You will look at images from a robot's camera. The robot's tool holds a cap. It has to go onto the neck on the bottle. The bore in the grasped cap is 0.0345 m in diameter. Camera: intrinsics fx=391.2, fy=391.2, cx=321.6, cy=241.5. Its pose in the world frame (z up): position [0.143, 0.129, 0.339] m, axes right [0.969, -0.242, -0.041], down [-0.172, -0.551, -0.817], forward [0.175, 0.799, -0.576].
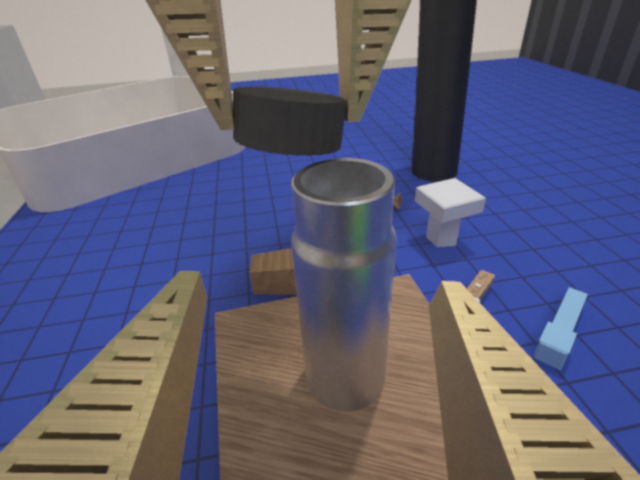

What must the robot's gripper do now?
Tilt the cap's top 8 deg left and 9 deg towards the camera, pivoting on its leading end. Move the cap 18 mm right and 23 mm towards the camera. Then slide it straight on.
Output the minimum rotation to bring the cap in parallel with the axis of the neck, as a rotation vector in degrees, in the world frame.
[7, -10, 0]
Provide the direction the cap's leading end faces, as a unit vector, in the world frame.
[-0.17, -0.12, -0.98]
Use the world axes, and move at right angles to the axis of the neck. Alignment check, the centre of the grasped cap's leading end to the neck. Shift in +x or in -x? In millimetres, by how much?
+x, 13 mm
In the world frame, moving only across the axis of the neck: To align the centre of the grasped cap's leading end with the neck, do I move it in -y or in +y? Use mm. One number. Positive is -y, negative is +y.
26
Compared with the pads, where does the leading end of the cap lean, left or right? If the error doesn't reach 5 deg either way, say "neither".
Left
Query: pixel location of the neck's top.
(342, 177)
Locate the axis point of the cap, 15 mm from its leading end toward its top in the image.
(290, 97)
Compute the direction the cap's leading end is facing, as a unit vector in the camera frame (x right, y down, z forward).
[-0.10, 0.89, 0.44]
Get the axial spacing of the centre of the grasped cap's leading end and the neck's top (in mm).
4 mm
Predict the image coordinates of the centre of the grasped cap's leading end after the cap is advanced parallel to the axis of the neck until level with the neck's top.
(289, 152)
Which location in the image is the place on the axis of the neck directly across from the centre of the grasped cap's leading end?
(342, 165)
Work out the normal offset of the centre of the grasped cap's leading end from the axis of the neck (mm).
29 mm
